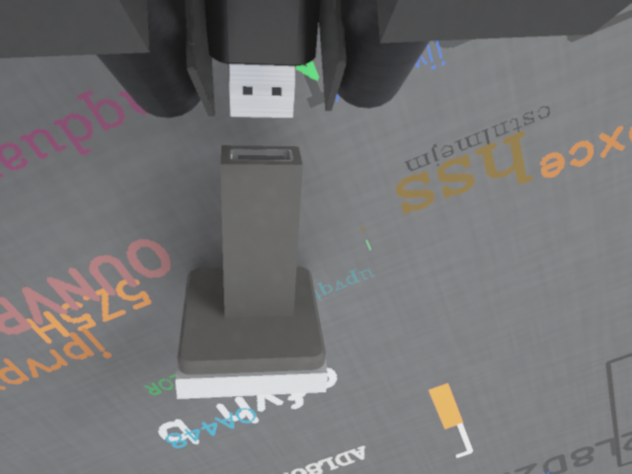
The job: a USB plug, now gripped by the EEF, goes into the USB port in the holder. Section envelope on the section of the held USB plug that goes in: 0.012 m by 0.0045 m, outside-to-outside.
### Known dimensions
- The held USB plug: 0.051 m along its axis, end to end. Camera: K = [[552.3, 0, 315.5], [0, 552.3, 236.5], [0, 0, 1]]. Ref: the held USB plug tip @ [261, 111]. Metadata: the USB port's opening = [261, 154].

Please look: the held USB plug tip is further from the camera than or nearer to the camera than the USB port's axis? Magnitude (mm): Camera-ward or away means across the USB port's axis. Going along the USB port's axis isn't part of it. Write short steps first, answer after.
Tip at [261, 111], USB port at [261, 154]
Gap along the axis ≈ 11.0 mm
Pushed straight in, it lands at [261, 163]
Its miss has a component of 8.8 px nearer to the camera
Scale that way ≈ 2.1 px/mm
Offset = 8.8 / 2.1 = 4.2 mm
So: Nearer, 4.2 mm

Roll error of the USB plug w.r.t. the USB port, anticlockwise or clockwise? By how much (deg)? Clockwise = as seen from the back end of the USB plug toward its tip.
Clockwise, 2°

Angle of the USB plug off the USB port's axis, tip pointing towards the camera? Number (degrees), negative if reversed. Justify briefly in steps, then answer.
If it were straight, the USB plug would be seen about 69° from end-on
It's seen about 59° from end-on
Its back end leans 69 - 59 = 10° nearer to the camera, so its tip points further from the camera
So: -10
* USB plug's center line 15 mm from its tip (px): [262, 36]
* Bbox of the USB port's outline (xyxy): [231, 149, 291, 160]
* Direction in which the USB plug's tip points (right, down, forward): [-0.07, 0.72, 0.69]
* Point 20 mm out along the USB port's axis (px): [262, 58]
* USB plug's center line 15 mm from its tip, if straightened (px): [263, 31]
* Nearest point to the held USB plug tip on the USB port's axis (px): [262, 104]
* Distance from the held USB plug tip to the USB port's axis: 4.2 mm
